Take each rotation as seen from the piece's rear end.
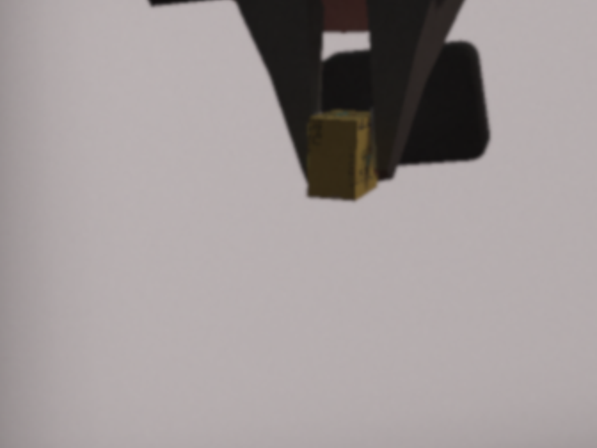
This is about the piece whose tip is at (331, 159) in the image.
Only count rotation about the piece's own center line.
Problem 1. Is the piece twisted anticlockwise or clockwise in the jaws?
anticlockwise
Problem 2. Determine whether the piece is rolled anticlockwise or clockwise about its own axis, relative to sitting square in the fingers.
anticlockwise
